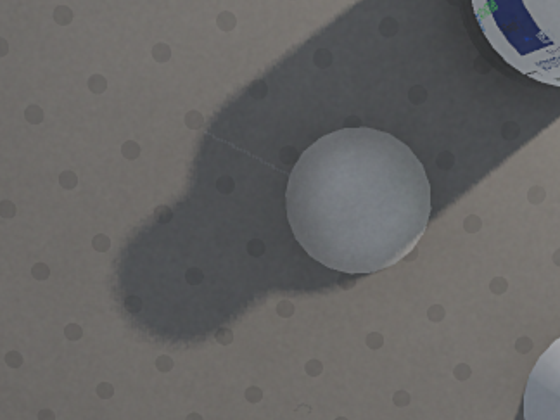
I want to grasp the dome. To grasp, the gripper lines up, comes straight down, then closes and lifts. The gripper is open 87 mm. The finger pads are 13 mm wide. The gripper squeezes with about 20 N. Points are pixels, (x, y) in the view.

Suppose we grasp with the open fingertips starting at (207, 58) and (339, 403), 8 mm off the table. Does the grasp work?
No.
